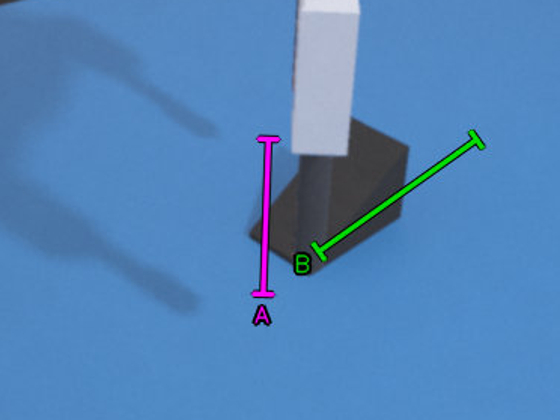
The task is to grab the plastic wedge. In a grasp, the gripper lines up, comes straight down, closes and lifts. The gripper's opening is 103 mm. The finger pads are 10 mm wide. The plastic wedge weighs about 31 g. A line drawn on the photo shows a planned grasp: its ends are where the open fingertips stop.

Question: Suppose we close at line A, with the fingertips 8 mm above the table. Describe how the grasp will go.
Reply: It slips out of the fingers as they lift.
